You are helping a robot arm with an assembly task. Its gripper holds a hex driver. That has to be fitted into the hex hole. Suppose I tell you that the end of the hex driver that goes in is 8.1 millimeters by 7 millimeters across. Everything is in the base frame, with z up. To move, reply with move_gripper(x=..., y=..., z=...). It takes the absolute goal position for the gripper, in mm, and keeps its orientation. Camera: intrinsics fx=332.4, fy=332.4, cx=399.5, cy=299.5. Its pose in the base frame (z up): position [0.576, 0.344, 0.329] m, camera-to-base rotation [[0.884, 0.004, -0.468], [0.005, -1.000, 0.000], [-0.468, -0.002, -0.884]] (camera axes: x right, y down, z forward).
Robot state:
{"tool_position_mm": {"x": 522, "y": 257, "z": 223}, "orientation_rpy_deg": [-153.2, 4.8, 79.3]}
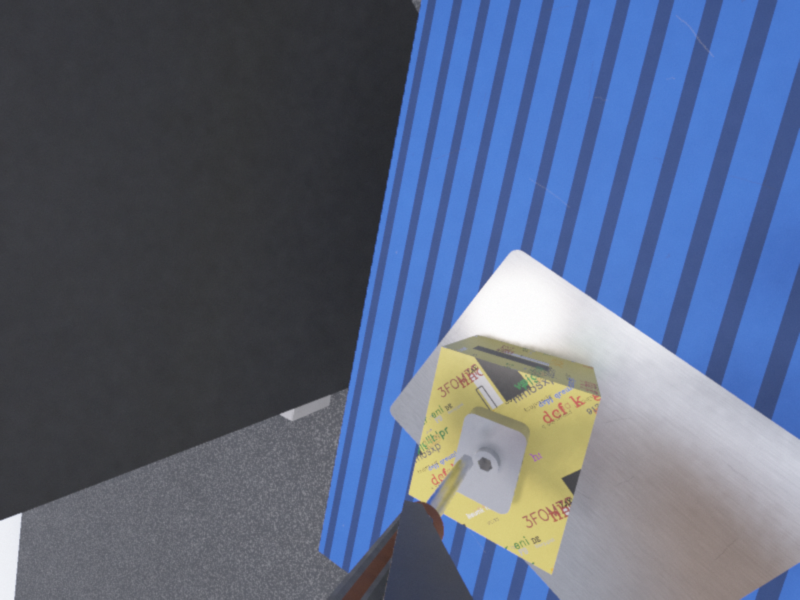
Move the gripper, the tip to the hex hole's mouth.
move_gripper(x=529, y=250, z=207)
